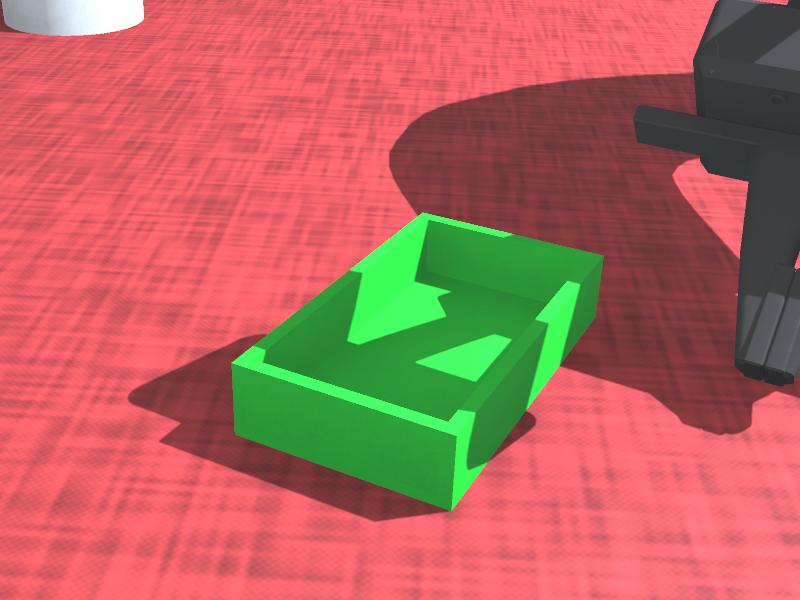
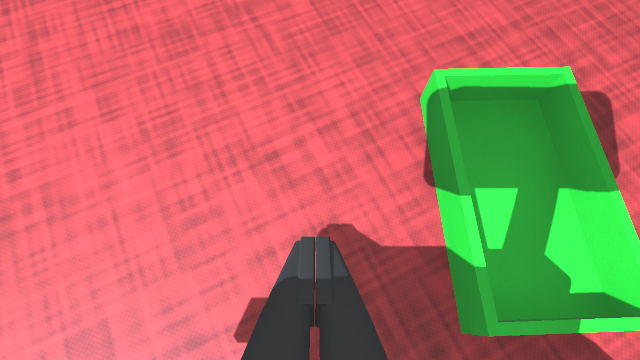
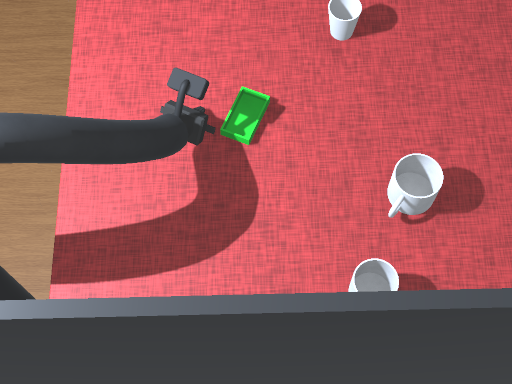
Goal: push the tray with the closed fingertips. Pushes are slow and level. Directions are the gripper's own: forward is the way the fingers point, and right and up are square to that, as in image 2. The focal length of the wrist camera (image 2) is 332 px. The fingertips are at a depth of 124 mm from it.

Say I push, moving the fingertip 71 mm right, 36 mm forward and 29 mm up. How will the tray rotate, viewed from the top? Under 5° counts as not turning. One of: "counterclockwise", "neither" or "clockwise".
clockwise
